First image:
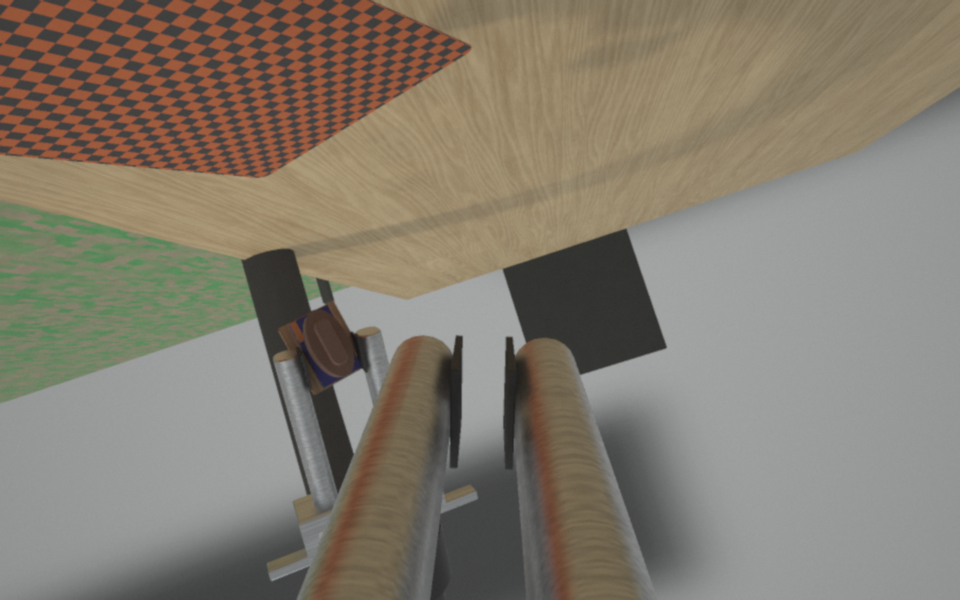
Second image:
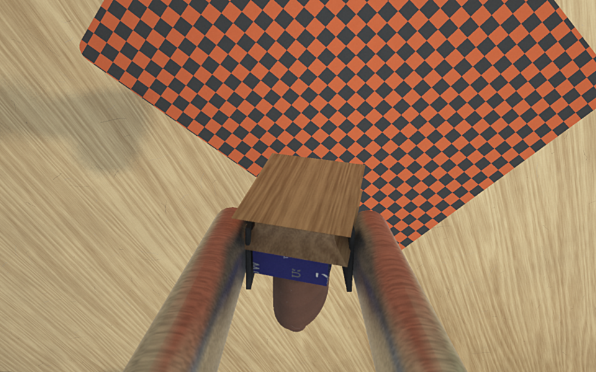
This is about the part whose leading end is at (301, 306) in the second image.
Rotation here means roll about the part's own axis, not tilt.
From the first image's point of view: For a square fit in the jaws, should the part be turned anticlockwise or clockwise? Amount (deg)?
12° clockwise
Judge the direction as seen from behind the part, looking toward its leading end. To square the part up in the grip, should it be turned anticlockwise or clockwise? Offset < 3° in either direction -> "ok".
Anticlockwise
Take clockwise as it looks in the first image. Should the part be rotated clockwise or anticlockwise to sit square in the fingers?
Clockwise
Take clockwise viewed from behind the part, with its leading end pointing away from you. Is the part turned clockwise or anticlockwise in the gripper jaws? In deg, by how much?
12° clockwise
